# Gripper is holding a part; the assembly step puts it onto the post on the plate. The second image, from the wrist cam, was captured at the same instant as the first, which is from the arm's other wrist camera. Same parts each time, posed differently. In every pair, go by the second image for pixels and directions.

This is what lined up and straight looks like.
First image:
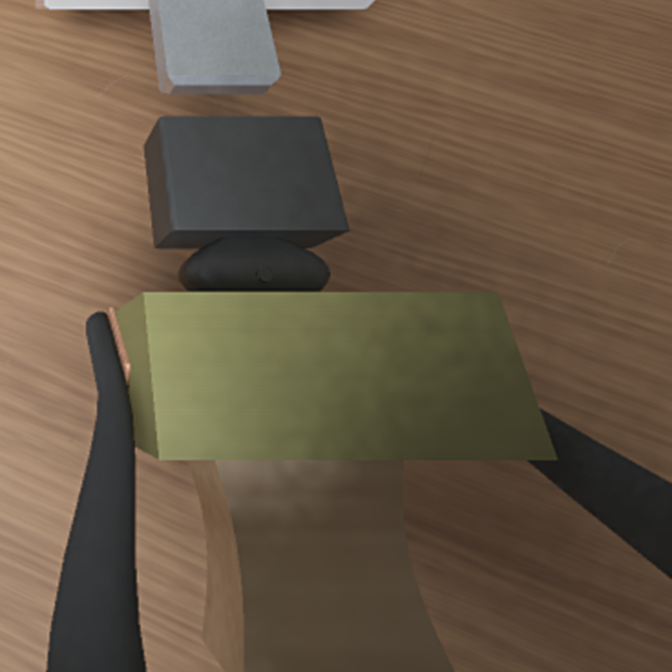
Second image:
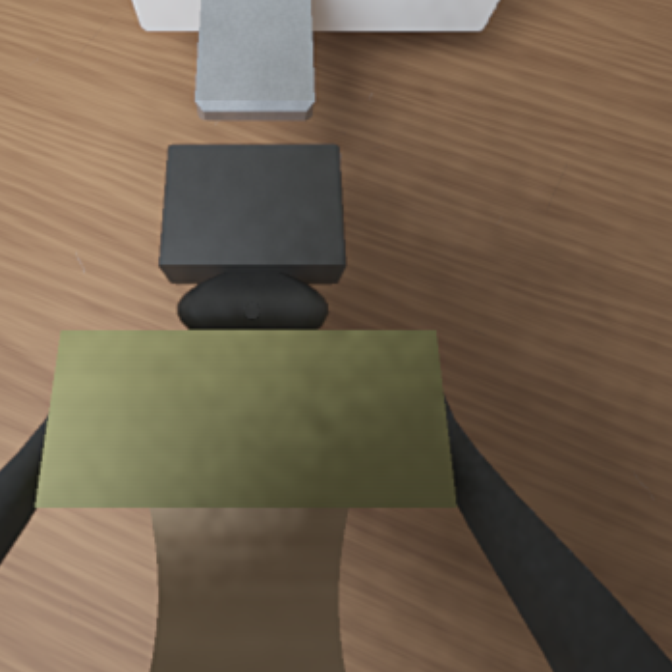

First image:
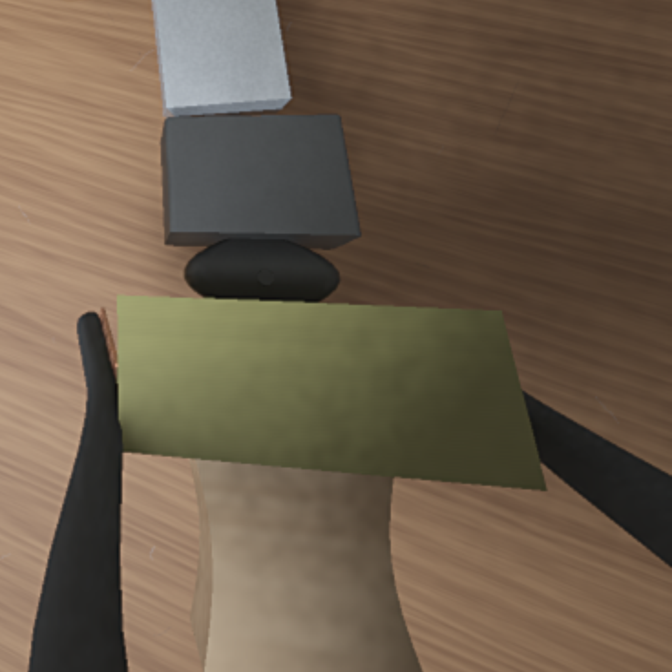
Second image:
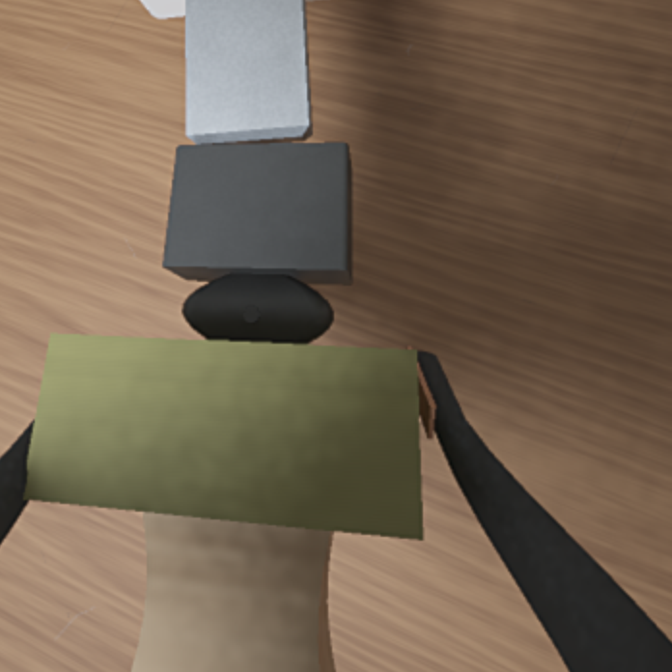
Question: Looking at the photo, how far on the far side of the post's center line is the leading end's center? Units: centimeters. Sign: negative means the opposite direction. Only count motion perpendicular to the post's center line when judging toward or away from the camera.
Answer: -0.04
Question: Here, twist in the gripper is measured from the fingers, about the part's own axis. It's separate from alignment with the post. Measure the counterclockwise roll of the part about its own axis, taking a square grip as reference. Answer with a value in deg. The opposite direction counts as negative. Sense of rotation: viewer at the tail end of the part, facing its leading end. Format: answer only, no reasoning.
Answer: 10
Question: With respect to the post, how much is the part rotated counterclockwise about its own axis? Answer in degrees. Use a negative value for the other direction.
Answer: 0
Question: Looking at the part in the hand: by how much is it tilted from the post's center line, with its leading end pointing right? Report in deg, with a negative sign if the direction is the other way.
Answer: 5
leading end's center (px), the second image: (267, 158)
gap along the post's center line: 0.33 cm

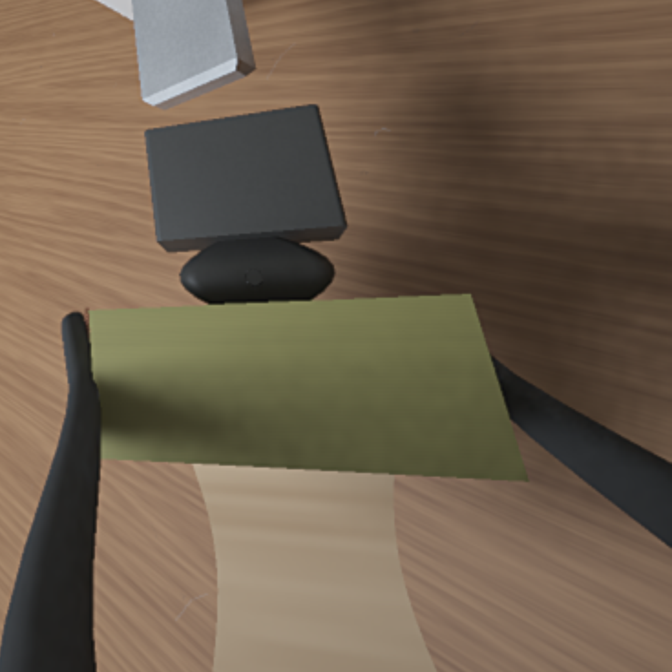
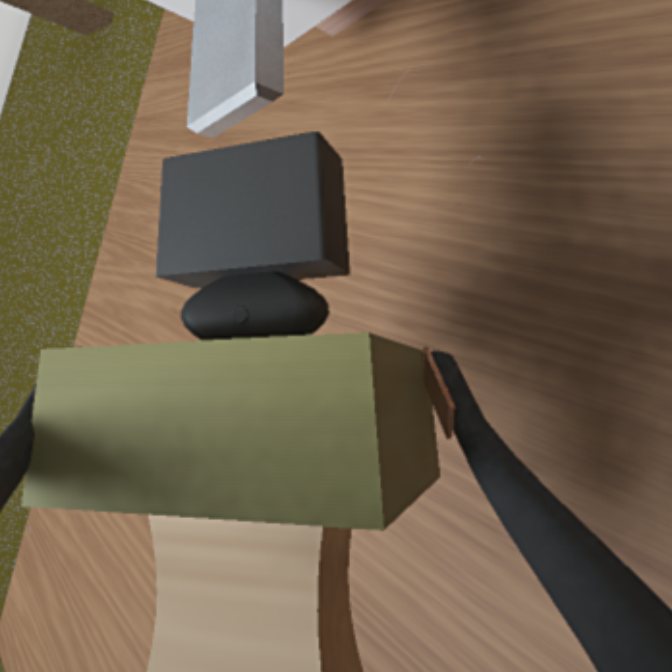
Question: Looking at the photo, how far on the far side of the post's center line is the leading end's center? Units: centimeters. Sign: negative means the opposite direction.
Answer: -0.28
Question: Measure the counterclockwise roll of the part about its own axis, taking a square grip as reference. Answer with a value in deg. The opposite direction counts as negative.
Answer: 23
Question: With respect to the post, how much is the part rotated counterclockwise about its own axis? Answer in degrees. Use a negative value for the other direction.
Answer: -28
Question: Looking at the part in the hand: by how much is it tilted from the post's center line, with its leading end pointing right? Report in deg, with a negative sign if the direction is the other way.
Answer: -1
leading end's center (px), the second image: (252, 158)
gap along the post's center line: 1.05 cm

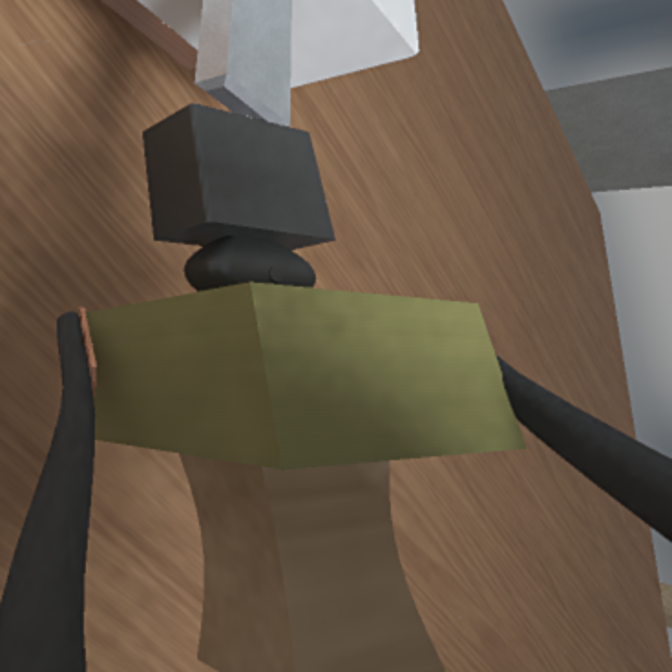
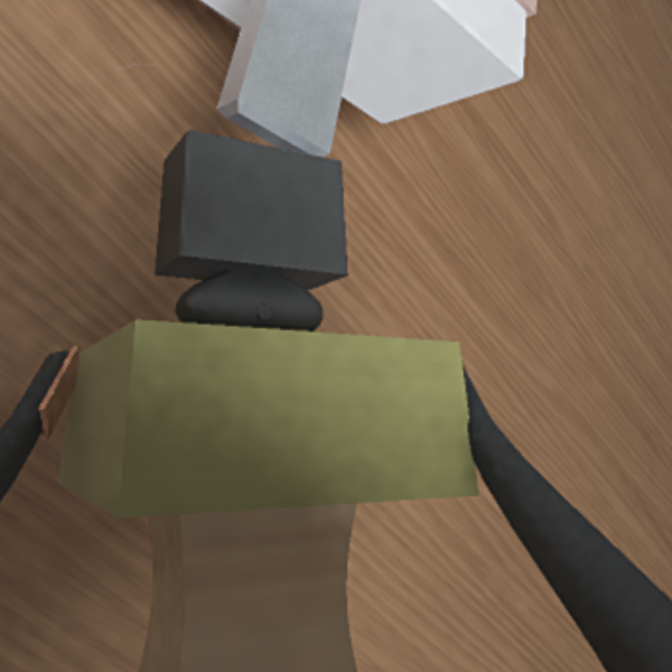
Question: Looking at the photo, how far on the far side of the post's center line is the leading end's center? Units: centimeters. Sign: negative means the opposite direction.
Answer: 0.16
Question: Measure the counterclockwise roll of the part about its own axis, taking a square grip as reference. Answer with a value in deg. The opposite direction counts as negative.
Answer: -25
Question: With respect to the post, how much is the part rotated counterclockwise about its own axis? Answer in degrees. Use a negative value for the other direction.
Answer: 13
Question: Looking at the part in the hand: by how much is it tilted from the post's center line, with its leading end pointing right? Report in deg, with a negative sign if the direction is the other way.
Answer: -13
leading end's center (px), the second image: (253, 160)
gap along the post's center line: 0.51 cm

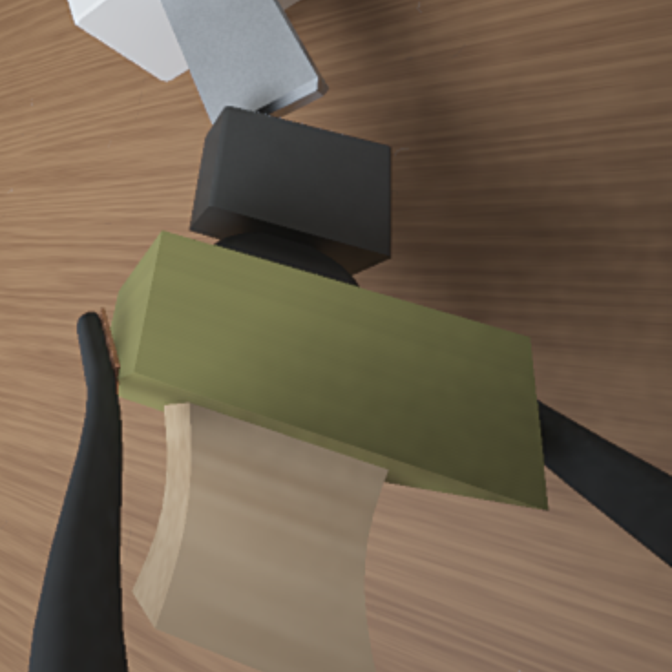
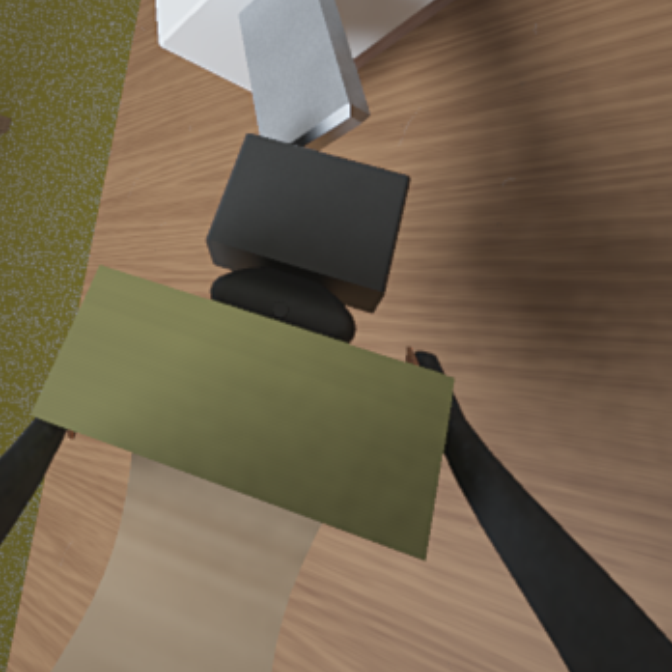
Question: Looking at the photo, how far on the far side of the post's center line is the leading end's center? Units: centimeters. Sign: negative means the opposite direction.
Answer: -0.24
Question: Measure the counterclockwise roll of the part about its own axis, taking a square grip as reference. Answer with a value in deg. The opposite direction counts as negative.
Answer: 1
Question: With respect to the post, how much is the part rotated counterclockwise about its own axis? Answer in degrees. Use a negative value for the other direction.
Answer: -45
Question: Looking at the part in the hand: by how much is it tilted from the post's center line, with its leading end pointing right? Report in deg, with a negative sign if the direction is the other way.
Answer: 27
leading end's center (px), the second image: (324, 170)
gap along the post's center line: 0.80 cm

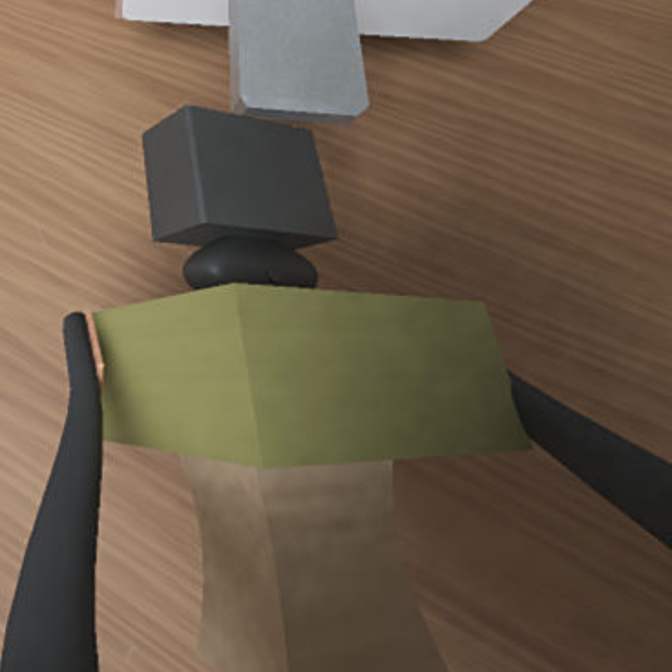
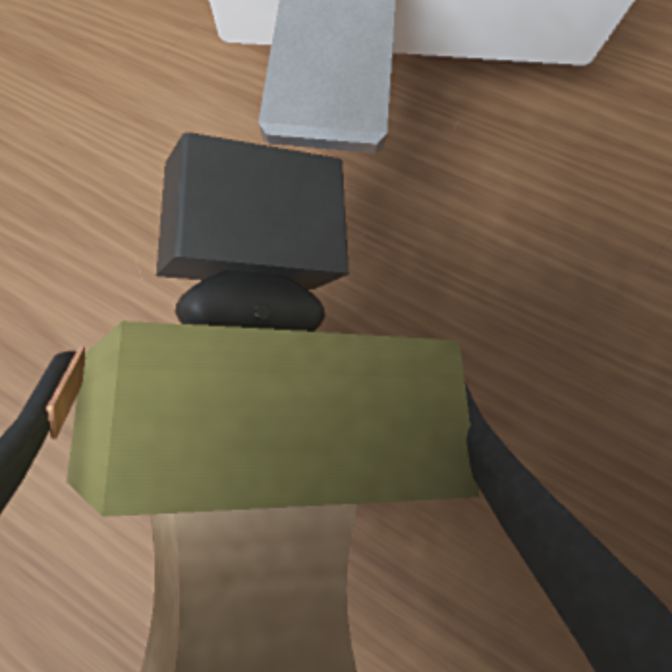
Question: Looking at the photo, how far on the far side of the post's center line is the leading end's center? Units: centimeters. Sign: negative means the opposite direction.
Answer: 0.54
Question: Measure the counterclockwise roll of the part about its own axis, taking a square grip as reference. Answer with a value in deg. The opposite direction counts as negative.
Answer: -22
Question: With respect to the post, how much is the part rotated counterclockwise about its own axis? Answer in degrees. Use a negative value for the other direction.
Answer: -27
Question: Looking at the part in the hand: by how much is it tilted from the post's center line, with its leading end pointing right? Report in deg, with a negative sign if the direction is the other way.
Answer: -8
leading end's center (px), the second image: (253, 160)
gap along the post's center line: 0.32 cm
